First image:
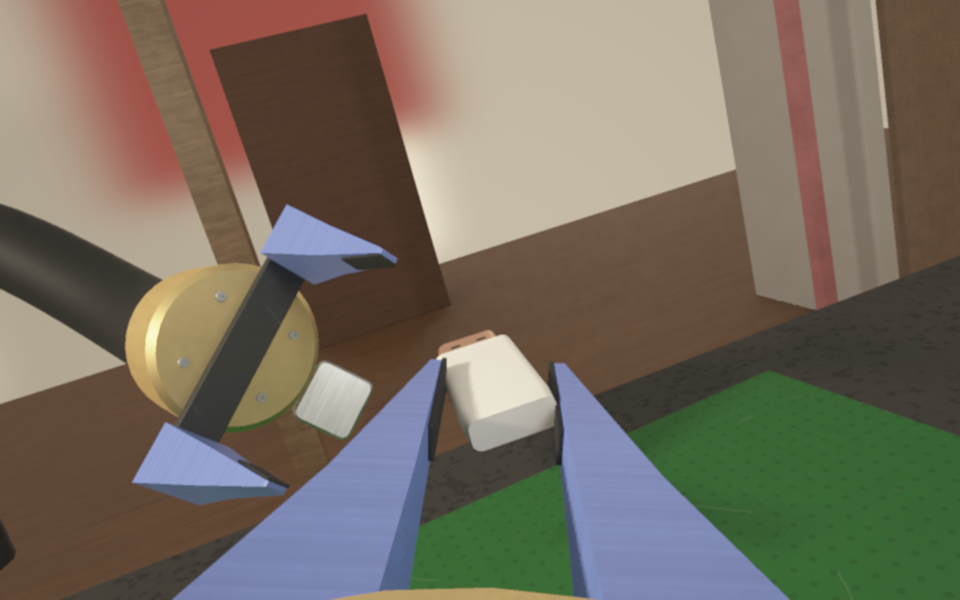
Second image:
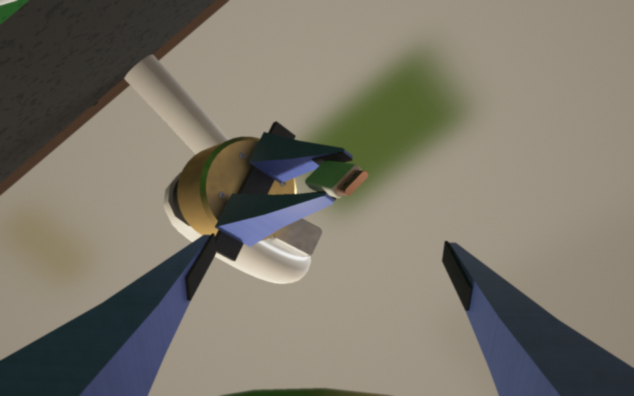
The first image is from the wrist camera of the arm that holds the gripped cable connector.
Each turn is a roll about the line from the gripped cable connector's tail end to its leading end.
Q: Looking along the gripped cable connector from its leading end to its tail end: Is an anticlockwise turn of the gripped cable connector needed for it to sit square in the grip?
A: yes
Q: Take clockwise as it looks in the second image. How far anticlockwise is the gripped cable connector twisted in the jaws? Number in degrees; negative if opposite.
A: -15
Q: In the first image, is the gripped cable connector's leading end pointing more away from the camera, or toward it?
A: away
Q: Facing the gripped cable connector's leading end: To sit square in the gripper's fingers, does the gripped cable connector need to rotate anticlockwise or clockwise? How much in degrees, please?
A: 15° anticlockwise
